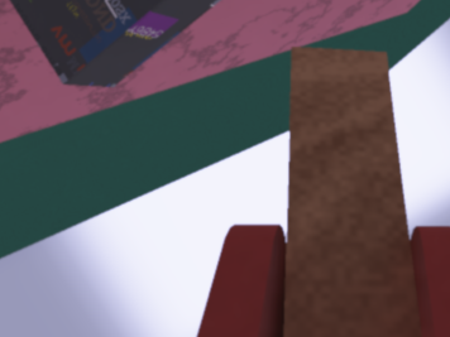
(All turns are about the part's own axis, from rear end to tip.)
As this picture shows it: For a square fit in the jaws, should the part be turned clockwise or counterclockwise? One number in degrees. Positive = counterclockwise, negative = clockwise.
4.7
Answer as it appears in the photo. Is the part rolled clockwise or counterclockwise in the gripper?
Clockwise
